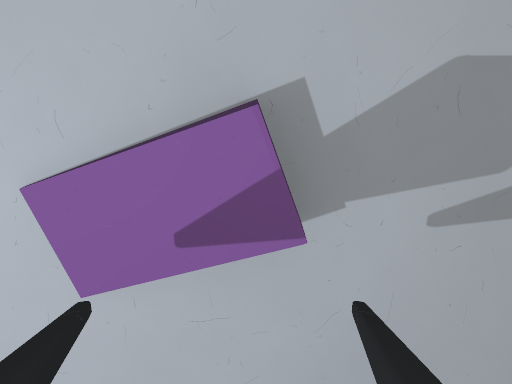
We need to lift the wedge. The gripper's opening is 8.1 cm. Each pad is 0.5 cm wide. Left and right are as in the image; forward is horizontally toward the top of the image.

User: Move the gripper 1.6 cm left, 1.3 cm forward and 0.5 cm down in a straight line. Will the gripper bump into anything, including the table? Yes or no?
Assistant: No
